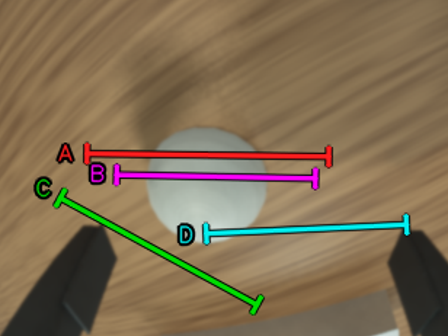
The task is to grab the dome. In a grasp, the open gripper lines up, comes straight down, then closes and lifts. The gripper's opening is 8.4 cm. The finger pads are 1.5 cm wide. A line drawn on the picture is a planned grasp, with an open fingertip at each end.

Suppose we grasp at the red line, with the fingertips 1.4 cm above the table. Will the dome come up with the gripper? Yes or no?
No
